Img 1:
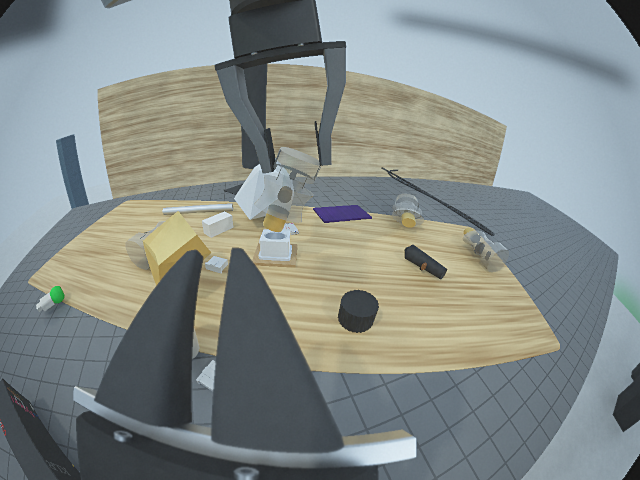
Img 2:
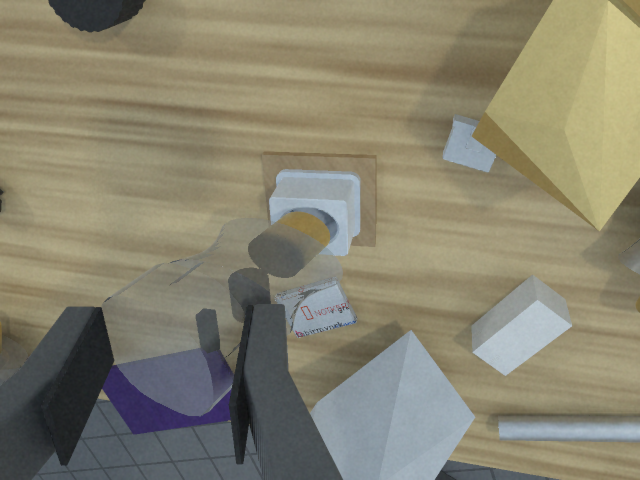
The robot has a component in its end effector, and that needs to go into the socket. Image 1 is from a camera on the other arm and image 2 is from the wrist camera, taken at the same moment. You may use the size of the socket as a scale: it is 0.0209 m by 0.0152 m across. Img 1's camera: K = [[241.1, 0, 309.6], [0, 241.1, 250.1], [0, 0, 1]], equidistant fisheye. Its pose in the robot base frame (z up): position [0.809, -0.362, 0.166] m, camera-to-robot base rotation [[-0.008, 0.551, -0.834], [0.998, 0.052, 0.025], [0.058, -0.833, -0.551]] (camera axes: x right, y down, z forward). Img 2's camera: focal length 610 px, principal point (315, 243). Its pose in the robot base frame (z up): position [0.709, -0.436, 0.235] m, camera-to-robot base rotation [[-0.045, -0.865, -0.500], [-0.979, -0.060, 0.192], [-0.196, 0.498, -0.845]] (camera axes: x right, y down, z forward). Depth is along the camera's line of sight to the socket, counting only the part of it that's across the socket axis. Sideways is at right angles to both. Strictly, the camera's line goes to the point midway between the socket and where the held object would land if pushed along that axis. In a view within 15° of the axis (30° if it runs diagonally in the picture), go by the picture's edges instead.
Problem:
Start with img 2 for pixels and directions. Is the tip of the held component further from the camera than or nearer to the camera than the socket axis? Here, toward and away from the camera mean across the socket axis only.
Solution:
nearer
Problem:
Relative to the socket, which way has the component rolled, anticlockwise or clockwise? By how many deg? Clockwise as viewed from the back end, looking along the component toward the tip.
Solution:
clockwise, 1 degree
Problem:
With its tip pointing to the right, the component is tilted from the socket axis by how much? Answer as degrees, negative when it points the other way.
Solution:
18
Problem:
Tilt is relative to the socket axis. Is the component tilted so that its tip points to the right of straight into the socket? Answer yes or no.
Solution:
yes
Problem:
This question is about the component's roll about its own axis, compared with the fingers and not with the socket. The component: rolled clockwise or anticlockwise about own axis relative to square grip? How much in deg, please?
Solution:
0 degrees
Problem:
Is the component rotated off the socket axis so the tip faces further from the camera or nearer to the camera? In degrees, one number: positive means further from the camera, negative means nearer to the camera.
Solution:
-9
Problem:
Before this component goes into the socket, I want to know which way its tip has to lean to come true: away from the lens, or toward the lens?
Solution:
Away from the lens
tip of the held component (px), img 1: (272, 227)
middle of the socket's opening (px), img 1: (275, 235)
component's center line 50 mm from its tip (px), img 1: (291, 179)
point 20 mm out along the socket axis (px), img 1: (275, 217)
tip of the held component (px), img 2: (306, 229)
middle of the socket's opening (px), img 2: (308, 227)
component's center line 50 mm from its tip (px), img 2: (212, 308)
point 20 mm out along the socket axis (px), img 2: (296, 256)
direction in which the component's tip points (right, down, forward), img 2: [0.51, -0.46, 0.72]
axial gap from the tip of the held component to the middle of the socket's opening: 1.16 cm
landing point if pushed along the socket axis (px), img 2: (313, 214)
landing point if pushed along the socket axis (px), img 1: (272, 238)
